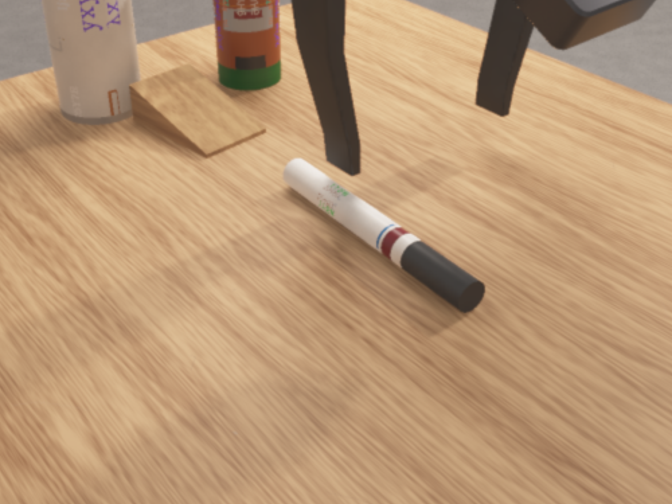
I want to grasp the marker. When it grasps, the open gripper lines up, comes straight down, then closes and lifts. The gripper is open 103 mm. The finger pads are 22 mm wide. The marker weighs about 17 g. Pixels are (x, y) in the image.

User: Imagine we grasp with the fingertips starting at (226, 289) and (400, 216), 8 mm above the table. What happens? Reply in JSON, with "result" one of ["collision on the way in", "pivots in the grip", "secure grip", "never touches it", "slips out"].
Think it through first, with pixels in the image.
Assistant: Way in: clear.
The fingers overlap it by 8 mm from their tips.
Width at the pads: 15 mm
Once gripped, the pads press on it head-on.
Weight: about 17 g
Center of mass: (374, 228), 1 mm horizontally from the middle of where it's gripped
The pads can hold that.
Answer: {"result": "secure grip"}
